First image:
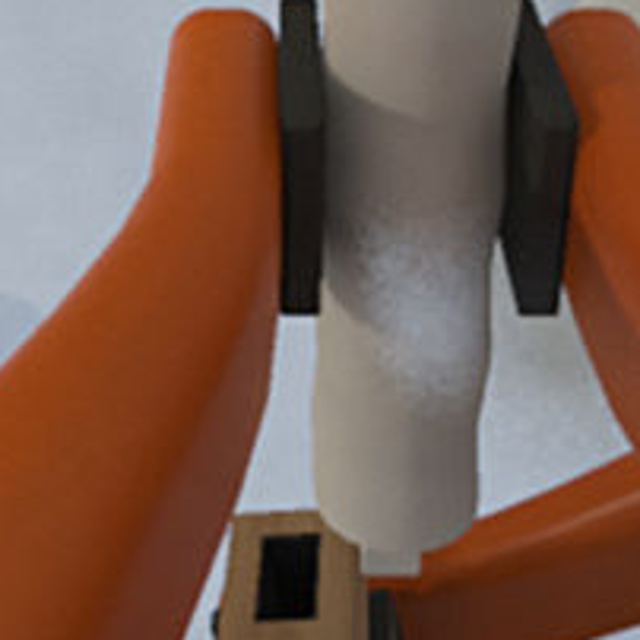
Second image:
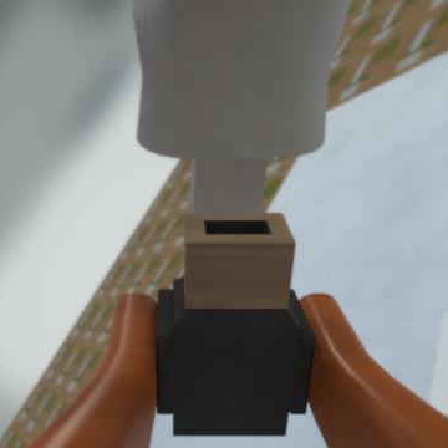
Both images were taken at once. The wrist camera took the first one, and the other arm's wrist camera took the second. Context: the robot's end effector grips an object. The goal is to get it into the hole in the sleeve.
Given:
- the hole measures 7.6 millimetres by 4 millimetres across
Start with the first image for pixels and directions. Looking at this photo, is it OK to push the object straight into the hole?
Not yet. Swing the object's rear end 8° to the left, pivoting on its tip. Twist it 3° clockwise, as seen from its rear end. Shift the object 7.4 mm to the left and 3.5 mm away from the viewer. Then push it straight in.

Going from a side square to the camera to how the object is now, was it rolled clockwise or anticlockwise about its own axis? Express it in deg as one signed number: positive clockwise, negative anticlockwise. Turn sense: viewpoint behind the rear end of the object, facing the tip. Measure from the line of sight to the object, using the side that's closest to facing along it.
-6

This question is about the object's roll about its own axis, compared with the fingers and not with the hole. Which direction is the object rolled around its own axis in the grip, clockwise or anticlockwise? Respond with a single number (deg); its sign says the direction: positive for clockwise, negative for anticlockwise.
0
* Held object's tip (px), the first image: (387, 536)
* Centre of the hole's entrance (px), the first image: (288, 576)
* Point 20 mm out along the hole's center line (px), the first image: (246, 358)
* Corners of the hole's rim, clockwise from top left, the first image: (265, 538), (317, 535), (313, 616), (257, 619)
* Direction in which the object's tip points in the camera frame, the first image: [0.00, 0.90, 0.43]
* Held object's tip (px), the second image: (225, 207)
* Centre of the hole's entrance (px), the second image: (236, 227)
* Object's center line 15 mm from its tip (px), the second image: (235, 63)
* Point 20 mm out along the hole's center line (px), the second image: (247, 55)
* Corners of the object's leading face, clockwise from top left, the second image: (190, 199), (255, 198), (261, 214), (193, 216)
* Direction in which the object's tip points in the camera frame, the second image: [-0.01, 0.78, 0.63]
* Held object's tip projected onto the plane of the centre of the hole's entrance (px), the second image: (222, 254)
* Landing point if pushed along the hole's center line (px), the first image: (396, 596)
